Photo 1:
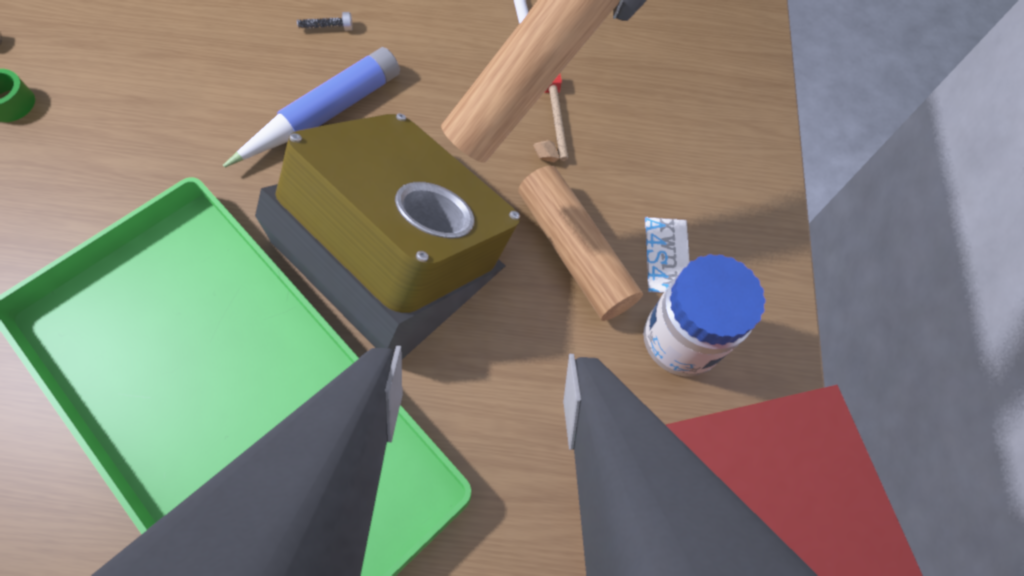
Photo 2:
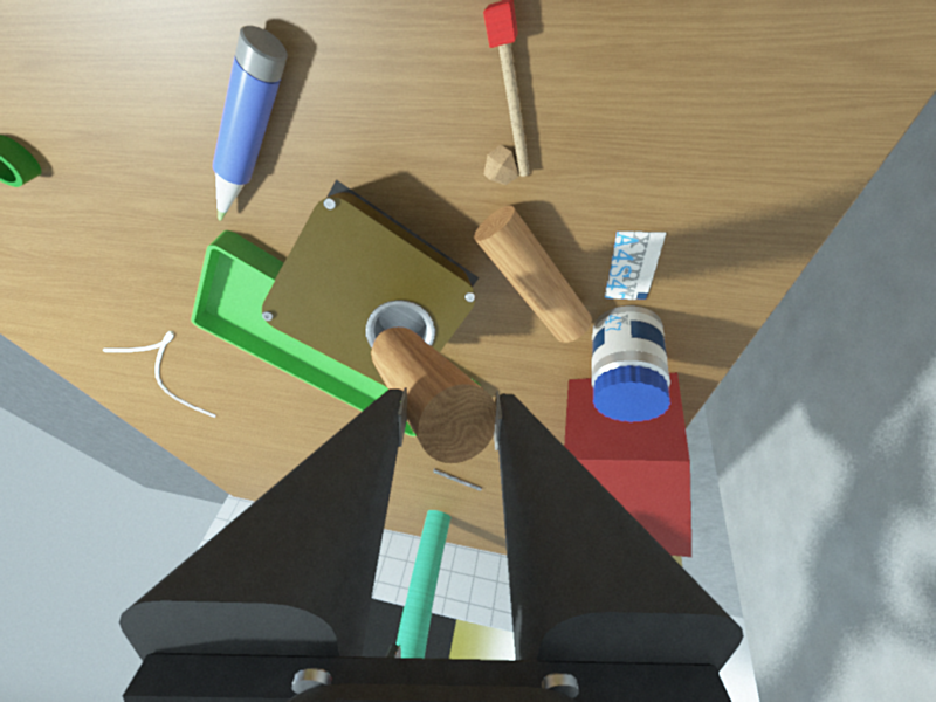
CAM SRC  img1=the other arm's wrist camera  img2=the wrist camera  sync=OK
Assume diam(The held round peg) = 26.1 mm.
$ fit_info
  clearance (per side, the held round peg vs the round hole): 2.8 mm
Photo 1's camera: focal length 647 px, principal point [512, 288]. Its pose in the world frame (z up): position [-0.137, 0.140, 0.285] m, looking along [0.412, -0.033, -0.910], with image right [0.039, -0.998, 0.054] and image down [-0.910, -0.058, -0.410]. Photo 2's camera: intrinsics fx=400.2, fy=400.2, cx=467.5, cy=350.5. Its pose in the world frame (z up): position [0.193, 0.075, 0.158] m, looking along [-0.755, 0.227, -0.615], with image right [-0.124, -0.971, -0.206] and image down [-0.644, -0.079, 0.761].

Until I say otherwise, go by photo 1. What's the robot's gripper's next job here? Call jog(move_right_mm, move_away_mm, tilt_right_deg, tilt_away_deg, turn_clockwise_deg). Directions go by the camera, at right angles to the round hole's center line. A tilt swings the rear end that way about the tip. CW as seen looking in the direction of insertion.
jog(0.2, -4.8, -14, -11, 0)
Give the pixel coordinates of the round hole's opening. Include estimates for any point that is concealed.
[436, 208]
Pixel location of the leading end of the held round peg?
[464, 142]
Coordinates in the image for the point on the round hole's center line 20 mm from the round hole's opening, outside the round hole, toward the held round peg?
[450, 175]
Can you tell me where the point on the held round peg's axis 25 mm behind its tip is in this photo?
[498, 100]
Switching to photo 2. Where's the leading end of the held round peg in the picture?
[397, 352]
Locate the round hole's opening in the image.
[400, 332]
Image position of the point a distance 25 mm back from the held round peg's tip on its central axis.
[409, 366]
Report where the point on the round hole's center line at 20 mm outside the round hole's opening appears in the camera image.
[399, 347]
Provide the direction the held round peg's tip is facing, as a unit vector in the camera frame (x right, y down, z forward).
[-0.37, -0.25, 0.90]
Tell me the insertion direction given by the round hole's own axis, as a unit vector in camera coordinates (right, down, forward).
[-0.11, -0.43, 0.90]
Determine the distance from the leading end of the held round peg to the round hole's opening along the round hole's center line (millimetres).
36.1
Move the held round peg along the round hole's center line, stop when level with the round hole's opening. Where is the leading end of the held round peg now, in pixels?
[400, 325]
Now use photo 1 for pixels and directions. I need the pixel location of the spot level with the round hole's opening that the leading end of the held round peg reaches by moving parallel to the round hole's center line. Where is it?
[438, 202]
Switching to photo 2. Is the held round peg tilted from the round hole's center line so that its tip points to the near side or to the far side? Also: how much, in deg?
12 deg to the far side
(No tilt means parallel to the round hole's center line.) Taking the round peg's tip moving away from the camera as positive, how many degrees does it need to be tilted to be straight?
-12°
